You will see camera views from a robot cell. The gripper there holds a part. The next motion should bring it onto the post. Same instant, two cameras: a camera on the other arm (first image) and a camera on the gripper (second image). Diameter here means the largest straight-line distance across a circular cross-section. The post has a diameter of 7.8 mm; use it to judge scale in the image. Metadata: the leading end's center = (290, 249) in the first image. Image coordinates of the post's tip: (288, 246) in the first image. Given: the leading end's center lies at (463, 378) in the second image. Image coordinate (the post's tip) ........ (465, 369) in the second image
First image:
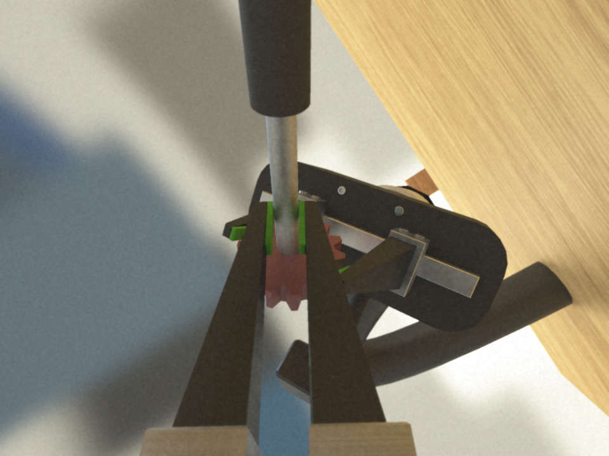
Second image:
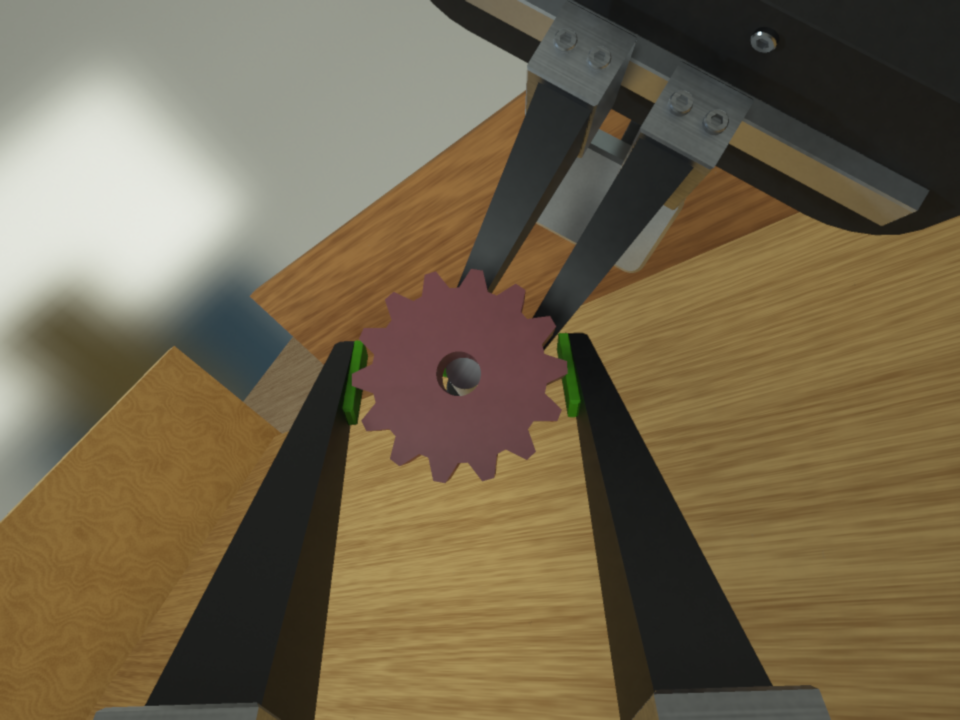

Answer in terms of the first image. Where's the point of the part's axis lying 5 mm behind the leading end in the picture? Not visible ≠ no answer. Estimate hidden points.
(290, 258)
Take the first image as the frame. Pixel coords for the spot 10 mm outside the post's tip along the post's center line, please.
(289, 265)
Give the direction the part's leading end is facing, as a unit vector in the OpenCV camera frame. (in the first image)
[0.03, -0.71, -0.70]
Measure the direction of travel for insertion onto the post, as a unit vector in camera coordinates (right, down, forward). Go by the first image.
[-0.01, -0.73, -0.68]
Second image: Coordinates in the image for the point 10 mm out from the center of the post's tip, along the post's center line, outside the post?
(463, 364)
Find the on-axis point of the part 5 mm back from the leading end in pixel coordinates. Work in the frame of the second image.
(460, 375)
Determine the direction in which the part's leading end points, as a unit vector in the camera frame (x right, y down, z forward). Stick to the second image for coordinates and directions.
[0.06, 0.12, 0.99]
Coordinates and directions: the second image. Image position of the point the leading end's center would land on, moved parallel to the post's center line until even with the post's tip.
(463, 379)
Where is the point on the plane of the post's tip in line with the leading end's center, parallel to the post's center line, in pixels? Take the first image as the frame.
(290, 242)
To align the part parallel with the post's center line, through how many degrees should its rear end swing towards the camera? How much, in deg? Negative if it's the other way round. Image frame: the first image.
2
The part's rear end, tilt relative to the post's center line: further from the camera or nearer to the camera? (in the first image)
further
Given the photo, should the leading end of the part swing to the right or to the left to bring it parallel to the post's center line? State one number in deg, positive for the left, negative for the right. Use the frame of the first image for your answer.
2
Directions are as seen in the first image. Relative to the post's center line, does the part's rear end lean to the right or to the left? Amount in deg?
left, 2°
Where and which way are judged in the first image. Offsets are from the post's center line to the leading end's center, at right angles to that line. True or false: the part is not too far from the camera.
False
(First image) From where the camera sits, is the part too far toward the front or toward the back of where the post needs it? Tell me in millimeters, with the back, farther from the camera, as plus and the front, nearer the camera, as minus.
+1.8 mm
